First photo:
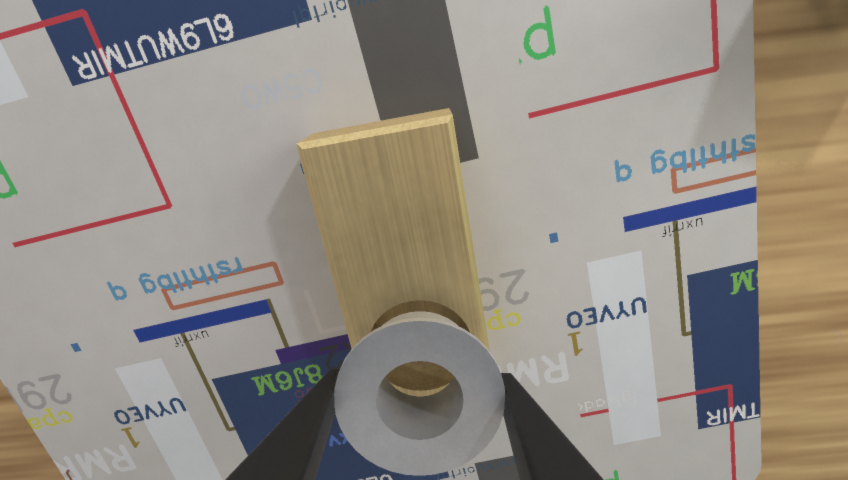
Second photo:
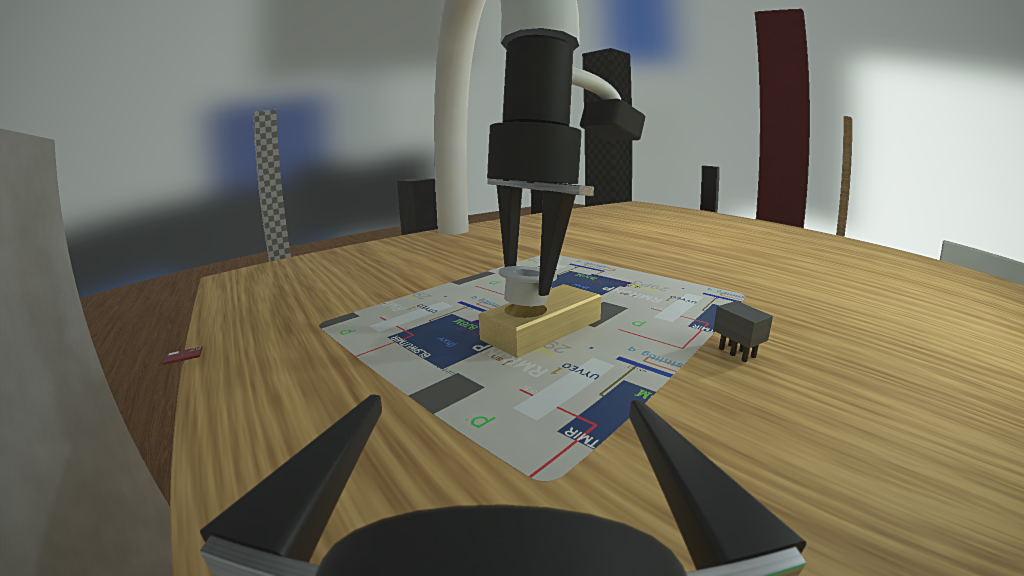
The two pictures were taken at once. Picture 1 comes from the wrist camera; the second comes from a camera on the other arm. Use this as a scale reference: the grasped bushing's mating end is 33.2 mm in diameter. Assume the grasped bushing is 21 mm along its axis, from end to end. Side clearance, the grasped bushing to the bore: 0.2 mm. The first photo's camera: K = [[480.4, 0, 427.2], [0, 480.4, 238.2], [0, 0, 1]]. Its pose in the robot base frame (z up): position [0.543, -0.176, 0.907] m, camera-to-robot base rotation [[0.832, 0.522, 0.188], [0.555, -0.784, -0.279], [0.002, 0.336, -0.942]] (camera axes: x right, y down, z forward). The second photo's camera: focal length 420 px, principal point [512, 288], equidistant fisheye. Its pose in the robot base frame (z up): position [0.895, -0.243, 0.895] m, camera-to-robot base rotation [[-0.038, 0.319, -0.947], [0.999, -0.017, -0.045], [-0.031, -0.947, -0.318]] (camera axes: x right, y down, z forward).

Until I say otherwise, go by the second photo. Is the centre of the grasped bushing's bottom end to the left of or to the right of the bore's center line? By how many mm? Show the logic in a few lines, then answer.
Leading end at [525, 299], bore at [525, 309]
Gap along the axis ≈ 8.4 mm
Pushed straight in, it lands at [525, 309]
Its miss has a component of 0.1 px left
Scale that way ≈ 1.28 px/mm
Offset = 0.1 / 1.28 = 0.1 mm
Answer: 0.1 mm left
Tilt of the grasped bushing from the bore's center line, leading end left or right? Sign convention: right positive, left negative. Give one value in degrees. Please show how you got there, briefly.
Leading end at [525, 299]
20 mm back along its center line: [527, 274]
If it were straight, that would be at [524, 274]
The difference has a component of 2.9 px right
At about 1.31 px/mm, that's 2.9 / 1.31 = 2.2 mm
Its rear end leans asin(2.2 / 20) = 6° that way, so its leading end points left
Answer: -6
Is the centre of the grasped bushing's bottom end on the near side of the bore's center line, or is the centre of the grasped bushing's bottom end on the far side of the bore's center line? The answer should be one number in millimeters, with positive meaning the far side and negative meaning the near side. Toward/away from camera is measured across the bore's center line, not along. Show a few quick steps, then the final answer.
The second photo: leading end at [525, 299], bore at [525, 309]
The first photo: leading end at [420, 362], bore at [420, 347]
Let g be the gap along the axis, d the offset away from the second photo's camera, and s the offset to the right in the second photo
s ≈ 0.0 mm
In the second photo it looks 7.8 mm out along the axis: 0.93 g + 0.37 d = 7.8
In the first photo it looks 0.1 mm across the axis (right is positive): -0.85 d + 0.52 s = 0.1
Solving: g = 8.4 mm, d = -0.1 mm
Answer: -0.1
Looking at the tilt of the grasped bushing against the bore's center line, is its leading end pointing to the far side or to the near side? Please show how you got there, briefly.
If it were straight, the grasped bushing would be seen about 70° from end-on
It's seen about 73° from end-on
Its rear end leans 73 - 70 = 3° to the far side, so its leading end points to the near side
Answer: Near side
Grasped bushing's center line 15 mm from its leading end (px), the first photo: [419, 388]
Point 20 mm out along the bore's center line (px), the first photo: [419, 386]
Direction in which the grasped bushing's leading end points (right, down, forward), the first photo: [-0.01, -0.22, 0.98]
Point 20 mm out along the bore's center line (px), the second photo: [525, 285]
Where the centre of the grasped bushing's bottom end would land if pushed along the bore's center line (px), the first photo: [420, 347]
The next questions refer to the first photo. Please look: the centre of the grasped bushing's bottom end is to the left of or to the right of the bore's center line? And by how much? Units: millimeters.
0.1 mm right
